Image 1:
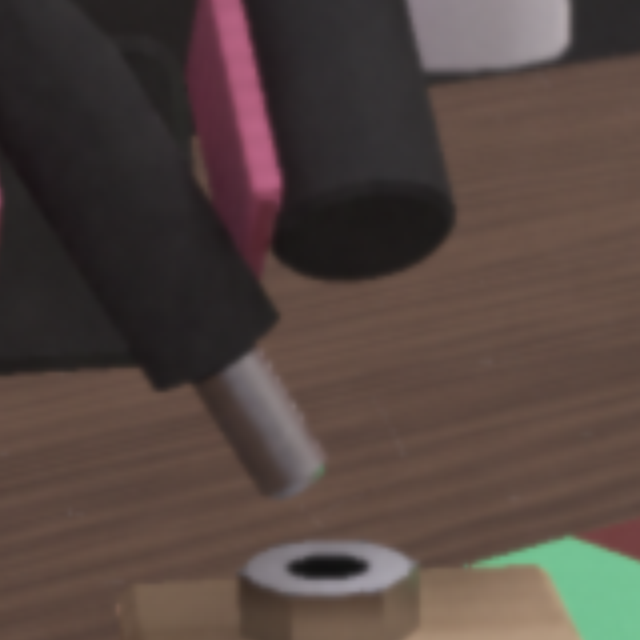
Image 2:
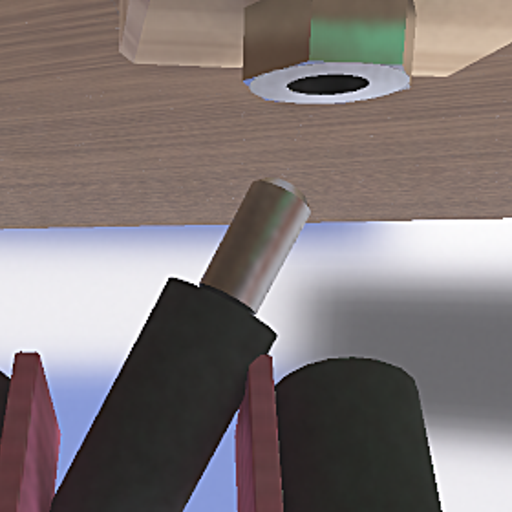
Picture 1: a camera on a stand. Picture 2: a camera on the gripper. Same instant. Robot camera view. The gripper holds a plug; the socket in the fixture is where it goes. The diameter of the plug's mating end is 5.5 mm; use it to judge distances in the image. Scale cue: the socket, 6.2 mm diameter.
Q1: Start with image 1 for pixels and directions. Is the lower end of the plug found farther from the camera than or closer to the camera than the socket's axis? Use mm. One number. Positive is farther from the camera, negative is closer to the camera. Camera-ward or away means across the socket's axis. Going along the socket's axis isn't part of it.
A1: -3.3
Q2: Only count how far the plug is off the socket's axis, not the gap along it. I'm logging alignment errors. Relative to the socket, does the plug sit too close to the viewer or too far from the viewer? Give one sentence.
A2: It sits too close to the viewer.
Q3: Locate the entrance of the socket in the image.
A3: (328, 567)
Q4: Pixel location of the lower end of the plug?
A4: (299, 485)
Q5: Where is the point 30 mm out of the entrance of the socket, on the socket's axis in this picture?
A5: (309, 157)
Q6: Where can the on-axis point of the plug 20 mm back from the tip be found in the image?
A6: (147, 240)
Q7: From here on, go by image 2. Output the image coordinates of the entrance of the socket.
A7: (327, 84)
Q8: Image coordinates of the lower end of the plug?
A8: (285, 190)
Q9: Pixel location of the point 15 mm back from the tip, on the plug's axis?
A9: (200, 350)
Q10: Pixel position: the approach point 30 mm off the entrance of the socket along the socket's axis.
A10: (306, 462)
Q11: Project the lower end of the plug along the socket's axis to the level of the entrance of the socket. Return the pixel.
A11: (290, 93)
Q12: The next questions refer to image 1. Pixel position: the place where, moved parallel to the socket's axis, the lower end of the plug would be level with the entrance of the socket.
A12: (304, 582)
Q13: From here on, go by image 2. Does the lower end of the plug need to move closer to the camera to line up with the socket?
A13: yes
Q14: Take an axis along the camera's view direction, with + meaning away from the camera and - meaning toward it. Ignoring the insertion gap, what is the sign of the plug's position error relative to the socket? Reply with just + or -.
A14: +
